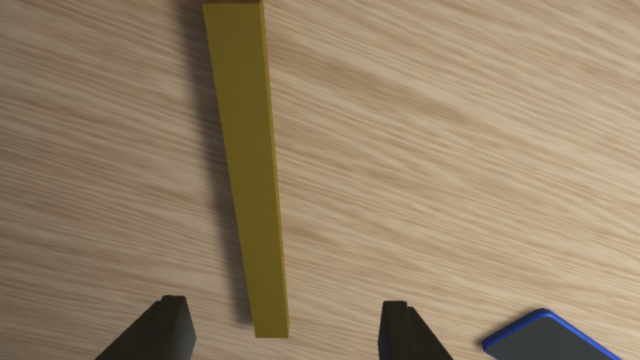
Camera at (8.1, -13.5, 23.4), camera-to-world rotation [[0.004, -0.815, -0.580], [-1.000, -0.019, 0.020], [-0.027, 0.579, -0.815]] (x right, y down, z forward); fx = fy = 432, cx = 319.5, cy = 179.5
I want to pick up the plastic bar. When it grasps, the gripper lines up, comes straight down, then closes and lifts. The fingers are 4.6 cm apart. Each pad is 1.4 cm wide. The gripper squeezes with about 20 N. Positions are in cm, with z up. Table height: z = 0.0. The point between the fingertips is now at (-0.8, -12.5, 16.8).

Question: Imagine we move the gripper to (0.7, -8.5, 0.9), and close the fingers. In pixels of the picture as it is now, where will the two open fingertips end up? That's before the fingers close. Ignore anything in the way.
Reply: (192, 45) and (279, 46)

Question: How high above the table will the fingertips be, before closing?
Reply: 0.9 cm

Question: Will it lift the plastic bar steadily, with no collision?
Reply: Yes.
